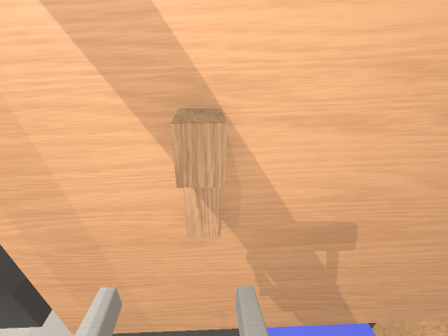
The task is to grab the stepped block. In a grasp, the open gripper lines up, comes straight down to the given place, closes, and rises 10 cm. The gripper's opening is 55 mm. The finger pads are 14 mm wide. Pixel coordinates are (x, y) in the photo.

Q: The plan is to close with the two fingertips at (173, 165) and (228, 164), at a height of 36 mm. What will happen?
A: It's held firmly, and lifts cleanly.
